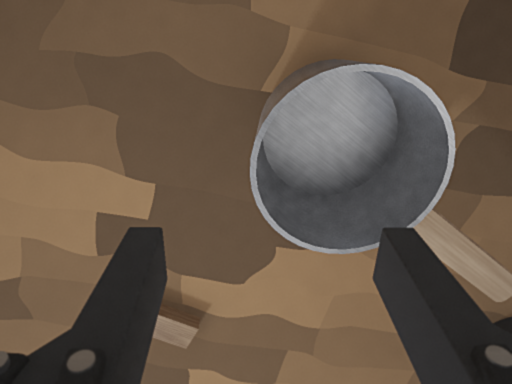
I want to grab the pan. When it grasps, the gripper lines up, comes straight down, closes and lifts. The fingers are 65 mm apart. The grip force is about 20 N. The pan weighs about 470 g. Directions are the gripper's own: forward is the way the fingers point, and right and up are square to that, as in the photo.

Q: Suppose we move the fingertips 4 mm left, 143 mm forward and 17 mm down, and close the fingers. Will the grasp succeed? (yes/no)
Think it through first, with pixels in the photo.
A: Open fingertips: (198, 144) and (298, 145)
Their height above the table: 30 mm
Way in: clear.
The fingers overlap it by 36 mm from their tips.
Width at the pads: 9 mm
Once gripped, the pads press on it about 5° from head-on.
Weight: about 470 g
Center of mass: (344, 152), 61 mm horizontally from the middle of where it's gripped
The pads can hold that.
Answer: yes
